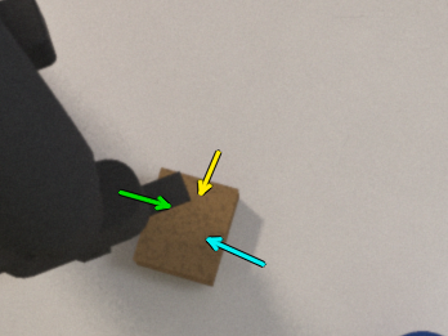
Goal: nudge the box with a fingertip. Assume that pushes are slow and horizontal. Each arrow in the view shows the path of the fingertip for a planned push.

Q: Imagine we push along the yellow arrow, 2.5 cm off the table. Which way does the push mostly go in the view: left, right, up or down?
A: down

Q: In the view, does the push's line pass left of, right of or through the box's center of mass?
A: Through it

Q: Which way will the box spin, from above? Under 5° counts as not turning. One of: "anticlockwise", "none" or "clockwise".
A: none
